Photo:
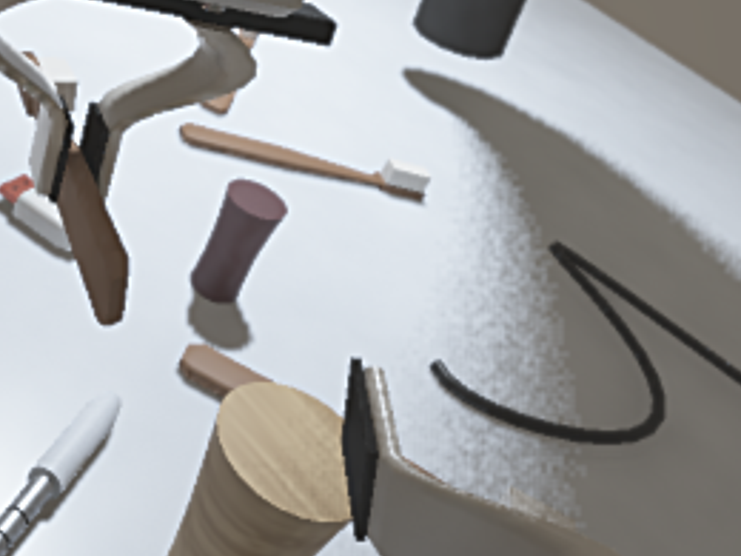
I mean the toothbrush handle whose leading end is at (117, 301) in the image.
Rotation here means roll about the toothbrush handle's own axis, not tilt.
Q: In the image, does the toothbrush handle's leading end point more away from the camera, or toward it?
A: Toward
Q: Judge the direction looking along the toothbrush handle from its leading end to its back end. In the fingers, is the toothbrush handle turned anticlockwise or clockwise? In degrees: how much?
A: Anticlockwise, 7°
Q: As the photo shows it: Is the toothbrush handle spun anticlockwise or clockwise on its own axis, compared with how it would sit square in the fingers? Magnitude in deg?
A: Anticlockwise, 7°
